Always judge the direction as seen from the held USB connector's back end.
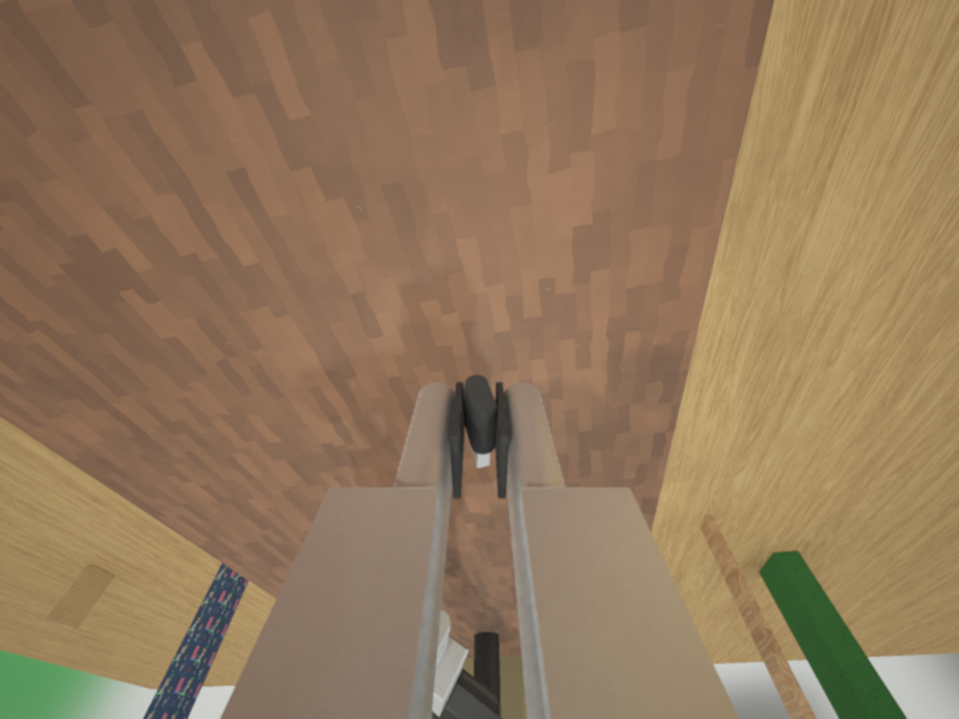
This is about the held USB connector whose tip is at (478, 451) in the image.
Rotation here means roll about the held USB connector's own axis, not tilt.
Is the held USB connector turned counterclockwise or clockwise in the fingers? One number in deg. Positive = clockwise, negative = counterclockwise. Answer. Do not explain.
-16
